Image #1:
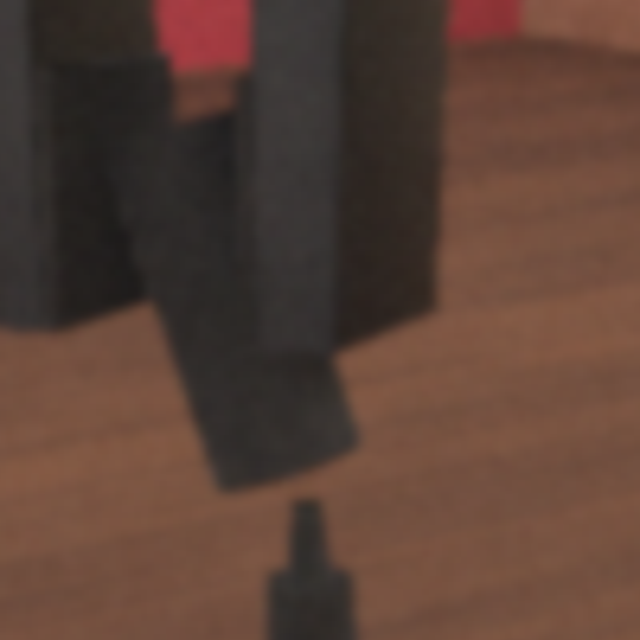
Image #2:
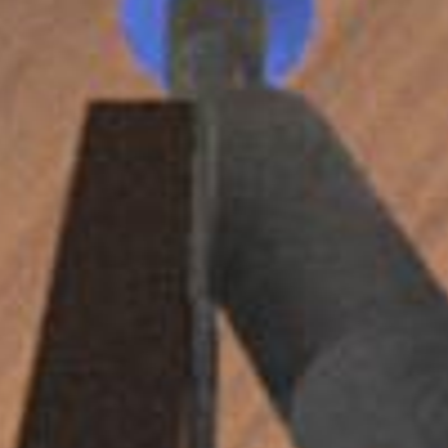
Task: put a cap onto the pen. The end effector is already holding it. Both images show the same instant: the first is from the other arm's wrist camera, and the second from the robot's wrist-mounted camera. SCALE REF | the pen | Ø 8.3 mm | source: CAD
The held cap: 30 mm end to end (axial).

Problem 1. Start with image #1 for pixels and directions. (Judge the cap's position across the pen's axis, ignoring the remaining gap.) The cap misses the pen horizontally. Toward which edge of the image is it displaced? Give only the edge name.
left

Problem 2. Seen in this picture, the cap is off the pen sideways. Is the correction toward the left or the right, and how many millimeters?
Toward the right, 1.3 mm

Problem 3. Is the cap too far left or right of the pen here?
left

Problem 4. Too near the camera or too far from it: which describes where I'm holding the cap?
Too far from it.

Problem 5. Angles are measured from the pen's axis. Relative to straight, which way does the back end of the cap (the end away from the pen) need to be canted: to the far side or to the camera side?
Camera side

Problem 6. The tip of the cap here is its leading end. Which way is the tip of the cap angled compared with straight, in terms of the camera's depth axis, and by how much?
Toward the camera, 8°

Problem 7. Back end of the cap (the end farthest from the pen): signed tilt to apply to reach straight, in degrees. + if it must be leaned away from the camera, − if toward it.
-8°

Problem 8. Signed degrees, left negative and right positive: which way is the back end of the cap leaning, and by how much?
-16°

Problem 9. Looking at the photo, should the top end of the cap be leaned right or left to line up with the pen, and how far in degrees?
Right, 16°
